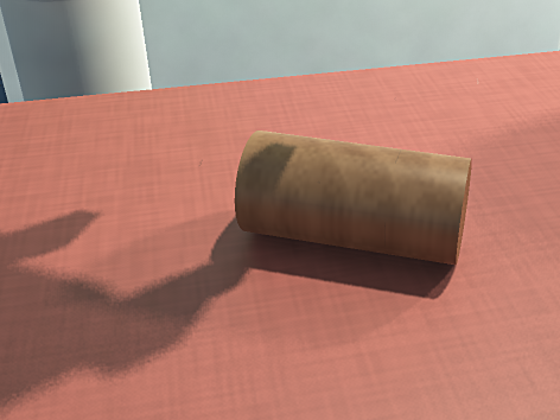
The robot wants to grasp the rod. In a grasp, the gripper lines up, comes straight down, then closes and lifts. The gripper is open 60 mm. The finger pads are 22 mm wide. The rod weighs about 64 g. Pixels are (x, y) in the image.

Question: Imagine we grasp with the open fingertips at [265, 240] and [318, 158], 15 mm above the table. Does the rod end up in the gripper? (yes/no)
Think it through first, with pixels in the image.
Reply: Way in: clear.
The fingers overlap it by 25 mm from their tips.
Width at the pads: 40 mm
Once gripped, the pads press on it head-on.
Weight: about 64 g
Center of mass: [355, 195], 25 mm horizontally from the middle of where it's gripped
The pads can hold that.
Answer: yes
